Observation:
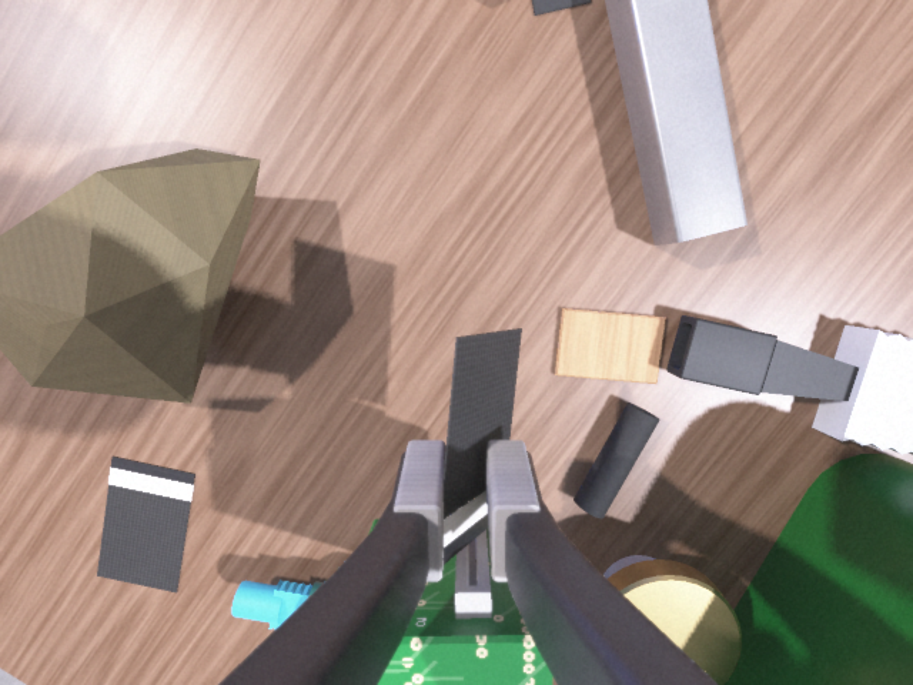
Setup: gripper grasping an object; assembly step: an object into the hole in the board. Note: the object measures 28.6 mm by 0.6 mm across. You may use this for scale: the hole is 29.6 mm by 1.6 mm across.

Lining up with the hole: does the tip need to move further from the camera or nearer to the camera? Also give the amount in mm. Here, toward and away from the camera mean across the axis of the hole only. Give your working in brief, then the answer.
Tip at (471, 540), hole at (471, 543)
Gap along the axis ≈ 1.0 mm
Pushed straight in, it lands at (471, 544)
Its miss has a component of 0.4 px nearer to the camera
Scale that way ≈ 2.42 px/mm
Offset = 0.4 / 2.42 = 0.2 mm
Answer: further, 0.2 mm
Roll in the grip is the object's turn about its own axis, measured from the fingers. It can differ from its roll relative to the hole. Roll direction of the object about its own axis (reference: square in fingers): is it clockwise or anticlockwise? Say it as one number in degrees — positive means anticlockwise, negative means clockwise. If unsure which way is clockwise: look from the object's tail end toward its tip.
-30
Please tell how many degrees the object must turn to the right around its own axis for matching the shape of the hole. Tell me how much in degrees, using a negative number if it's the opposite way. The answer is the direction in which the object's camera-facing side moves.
+30
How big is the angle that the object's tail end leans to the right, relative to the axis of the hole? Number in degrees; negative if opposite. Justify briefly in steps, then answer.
Tip at (471, 540)
30 mm back along its center line: (485, 404)
If it were straight, that would be at (467, 403)
The difference has a component of 17.6 px to the right
At about 4.86 px/mm, that's 17.6 / 4.86 = 3.6 mm
Its tail end leans asin(3.6 / 30) = 7° that way, so its tip points to the left
Answer: +7
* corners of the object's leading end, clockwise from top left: (435, 568), (498, 516), (501, 517), (438, 569)
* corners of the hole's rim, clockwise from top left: (468, 512), (474, 512), (477, 584), (468, 584)
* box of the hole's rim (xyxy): [468, 512, 477, 584]
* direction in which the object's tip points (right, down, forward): [-0.09, 0.99, 0.14]
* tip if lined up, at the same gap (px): (471, 539)
